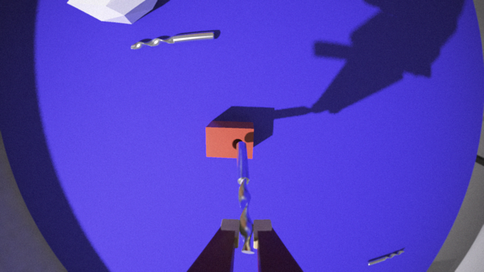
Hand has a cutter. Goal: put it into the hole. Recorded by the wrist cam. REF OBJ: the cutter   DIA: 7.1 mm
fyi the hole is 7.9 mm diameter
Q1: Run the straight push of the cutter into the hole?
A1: Not yet. Swing the cutter's tail end 6.4° left and 20.3° closer to the camera, pivoting on its leading end. Shift the cutter 2.4 mm left and 2.0 mm farther from the camera. Then push it straight in.
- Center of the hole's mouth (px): (238, 144)
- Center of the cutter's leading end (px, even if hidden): (241, 144)
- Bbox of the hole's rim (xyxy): [232, 139, 243, 149]
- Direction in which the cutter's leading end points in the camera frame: [-0.04, -0.59, 0.81]
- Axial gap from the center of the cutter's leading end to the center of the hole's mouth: 6.7 mm
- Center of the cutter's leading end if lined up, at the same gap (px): (237, 147)
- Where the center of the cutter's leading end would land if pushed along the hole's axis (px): (241, 142)
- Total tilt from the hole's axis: 21.3°
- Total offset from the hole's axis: 3.2 mm
